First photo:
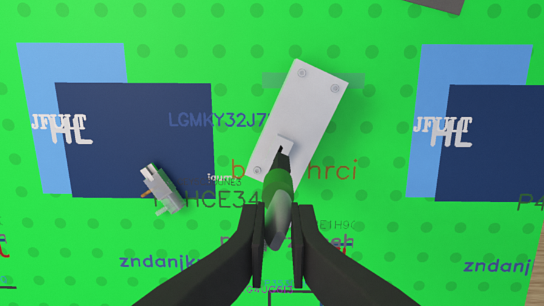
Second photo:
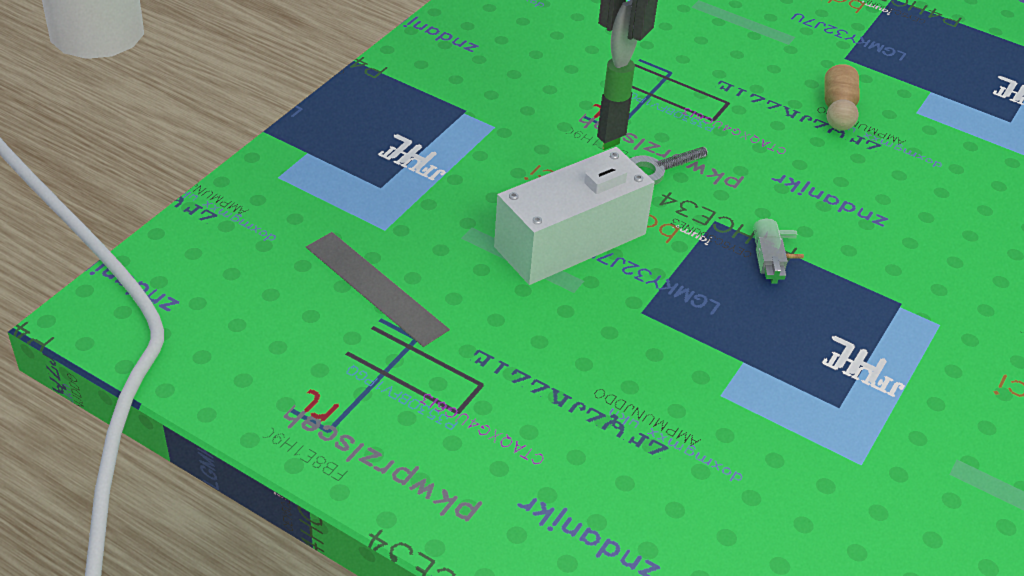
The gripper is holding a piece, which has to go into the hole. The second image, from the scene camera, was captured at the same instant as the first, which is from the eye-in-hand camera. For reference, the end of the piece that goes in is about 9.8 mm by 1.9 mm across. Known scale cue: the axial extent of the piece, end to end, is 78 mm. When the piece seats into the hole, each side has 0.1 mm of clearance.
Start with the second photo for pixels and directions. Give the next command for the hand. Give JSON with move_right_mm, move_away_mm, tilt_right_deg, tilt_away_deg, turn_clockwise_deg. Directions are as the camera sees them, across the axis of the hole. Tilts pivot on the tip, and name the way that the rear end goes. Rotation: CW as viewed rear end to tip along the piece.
{"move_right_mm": -0.1, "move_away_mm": 0.0, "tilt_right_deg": 0, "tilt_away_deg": 0, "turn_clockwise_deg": 0}
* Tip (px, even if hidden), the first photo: [278, 162]
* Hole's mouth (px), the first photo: [278, 153]
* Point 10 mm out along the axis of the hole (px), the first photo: [278, 158]
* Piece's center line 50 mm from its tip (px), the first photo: [277, 201]
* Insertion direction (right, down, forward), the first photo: [0.02, -0.25, 0.97]
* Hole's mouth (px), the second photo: [606, 172]
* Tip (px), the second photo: [610, 146]
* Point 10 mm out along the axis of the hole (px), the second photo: [608, 156]
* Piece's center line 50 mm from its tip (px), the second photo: [622, 57]
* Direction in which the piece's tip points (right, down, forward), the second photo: [-0.05, 0.71, 0.70]
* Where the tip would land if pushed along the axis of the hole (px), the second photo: [606, 172]
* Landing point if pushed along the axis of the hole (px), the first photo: [278, 153]
